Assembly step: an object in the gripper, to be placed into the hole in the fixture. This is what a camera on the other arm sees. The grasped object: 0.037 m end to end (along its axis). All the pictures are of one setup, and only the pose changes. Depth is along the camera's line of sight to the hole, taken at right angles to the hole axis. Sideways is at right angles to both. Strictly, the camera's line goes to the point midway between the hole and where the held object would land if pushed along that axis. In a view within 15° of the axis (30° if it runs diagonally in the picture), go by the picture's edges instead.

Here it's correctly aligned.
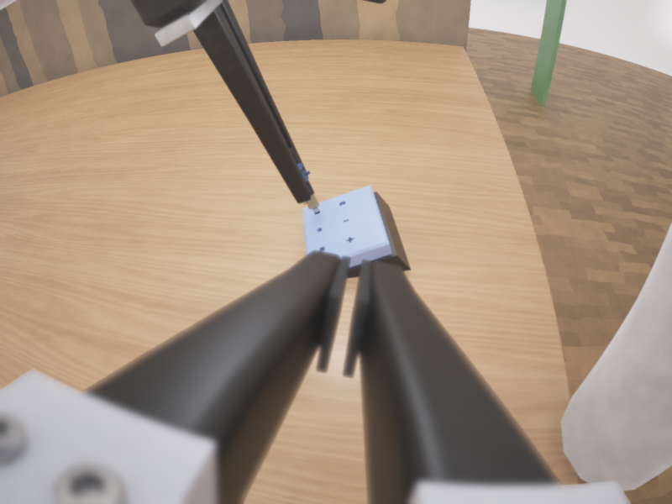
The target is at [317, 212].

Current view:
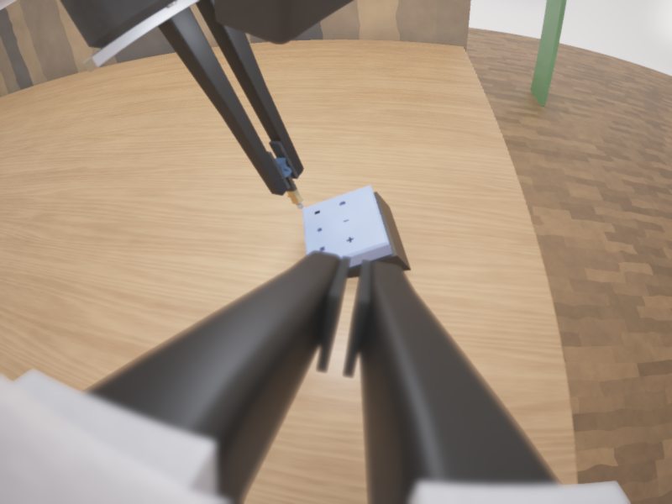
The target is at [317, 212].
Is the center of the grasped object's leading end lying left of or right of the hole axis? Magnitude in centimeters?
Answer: left, 0.81 cm
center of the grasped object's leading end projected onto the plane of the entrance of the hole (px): [305, 215]
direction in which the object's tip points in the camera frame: [0.34, 0.70, 0.62]

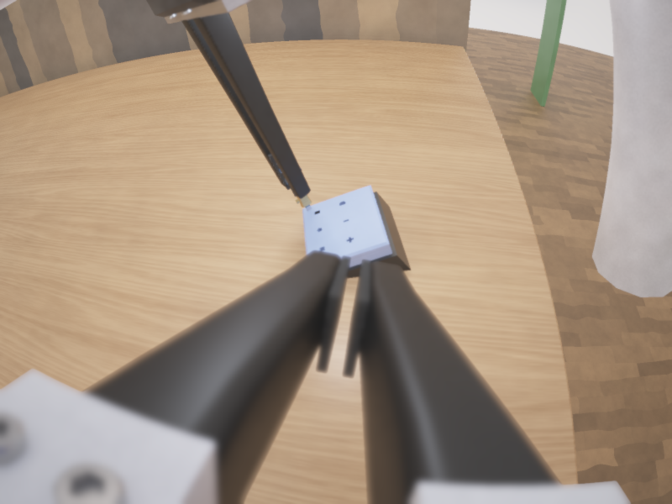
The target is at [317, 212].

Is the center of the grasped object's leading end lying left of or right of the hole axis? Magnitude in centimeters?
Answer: left, 0.37 cm
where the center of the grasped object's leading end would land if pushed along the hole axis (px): [309, 210]
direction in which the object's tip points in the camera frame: [0.33, 0.63, 0.70]

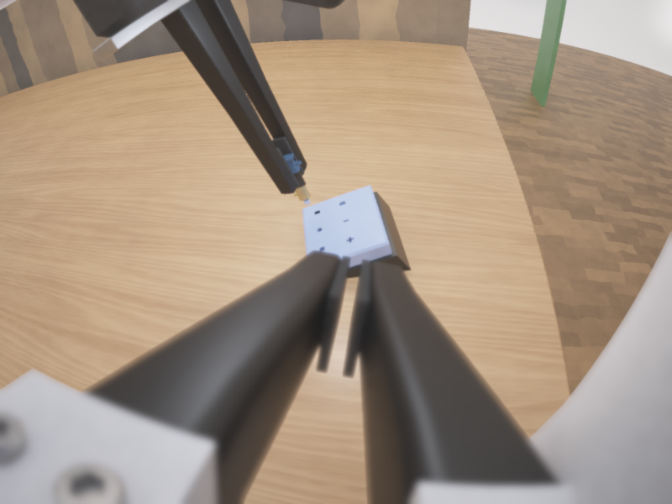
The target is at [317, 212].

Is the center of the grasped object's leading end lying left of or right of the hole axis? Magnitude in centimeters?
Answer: left, 0.26 cm
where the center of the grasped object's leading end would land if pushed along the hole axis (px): [313, 213]
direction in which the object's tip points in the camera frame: [0.31, 0.64, 0.70]

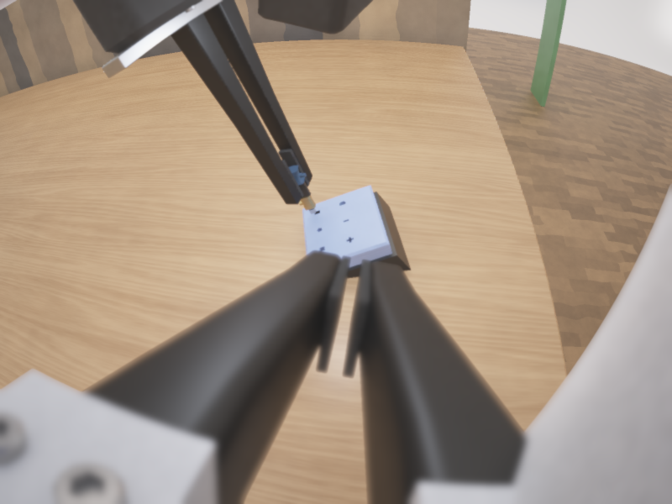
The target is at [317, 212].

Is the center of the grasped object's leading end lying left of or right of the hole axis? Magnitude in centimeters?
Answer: left, 0.22 cm
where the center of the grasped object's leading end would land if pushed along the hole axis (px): [314, 213]
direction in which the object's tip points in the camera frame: [0.34, 0.62, 0.71]

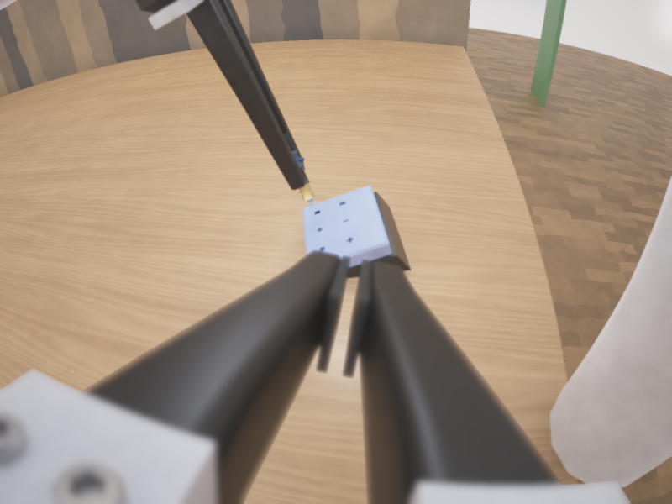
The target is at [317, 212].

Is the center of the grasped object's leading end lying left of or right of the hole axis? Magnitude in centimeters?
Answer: left, 0.04 cm
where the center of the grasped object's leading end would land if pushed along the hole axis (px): [317, 213]
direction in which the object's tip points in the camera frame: [0.37, 0.80, 0.48]

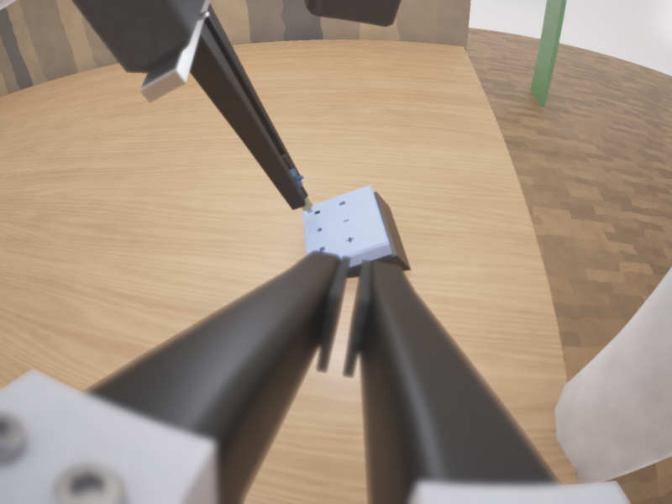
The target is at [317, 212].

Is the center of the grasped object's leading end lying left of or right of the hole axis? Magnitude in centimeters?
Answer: left, 0.39 cm
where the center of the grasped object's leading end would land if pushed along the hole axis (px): [311, 214]
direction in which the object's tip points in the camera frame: [0.30, 0.49, 0.82]

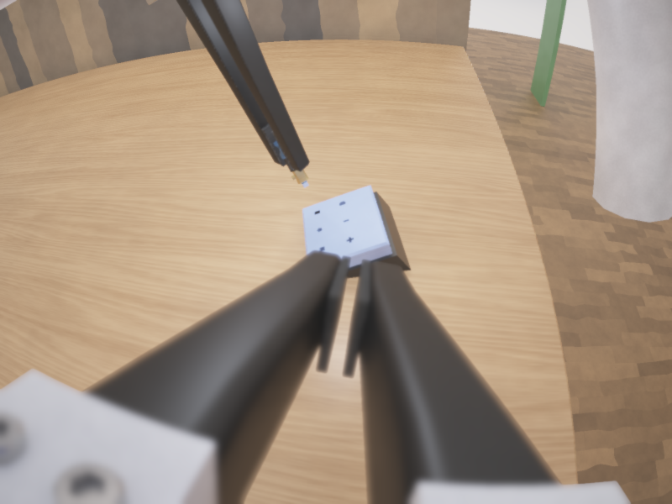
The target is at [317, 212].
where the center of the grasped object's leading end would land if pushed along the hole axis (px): [316, 206]
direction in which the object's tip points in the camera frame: [0.34, 0.62, 0.71]
